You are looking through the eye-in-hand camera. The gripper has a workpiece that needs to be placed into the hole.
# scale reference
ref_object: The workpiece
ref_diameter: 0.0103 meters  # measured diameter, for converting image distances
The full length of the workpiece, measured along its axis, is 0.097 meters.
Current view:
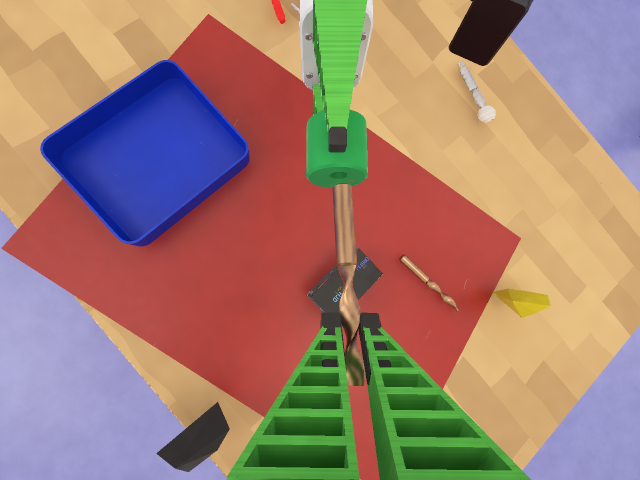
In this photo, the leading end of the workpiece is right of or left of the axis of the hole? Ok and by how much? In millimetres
1.6 mm right
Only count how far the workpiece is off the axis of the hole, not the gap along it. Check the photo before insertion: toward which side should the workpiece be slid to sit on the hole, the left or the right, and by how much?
The left, 1.6 mm
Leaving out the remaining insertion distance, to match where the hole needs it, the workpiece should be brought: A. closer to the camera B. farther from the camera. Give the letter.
B
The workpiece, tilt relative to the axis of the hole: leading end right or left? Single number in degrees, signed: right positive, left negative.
-3
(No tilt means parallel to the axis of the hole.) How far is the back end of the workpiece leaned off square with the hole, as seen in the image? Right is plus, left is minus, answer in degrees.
3°
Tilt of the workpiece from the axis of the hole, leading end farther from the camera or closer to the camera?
Farther
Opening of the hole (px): [338, 175]
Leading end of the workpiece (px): [341, 186]
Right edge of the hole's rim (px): [348, 175]
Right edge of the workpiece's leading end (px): [349, 185]
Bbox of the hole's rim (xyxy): [329, 171, 348, 178]
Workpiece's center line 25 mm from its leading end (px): [344, 230]
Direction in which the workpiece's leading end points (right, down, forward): [-0.03, -0.95, 0.30]
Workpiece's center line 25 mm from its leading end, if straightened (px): [342, 231]
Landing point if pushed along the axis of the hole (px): [341, 165]
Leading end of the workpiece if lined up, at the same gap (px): [339, 195]
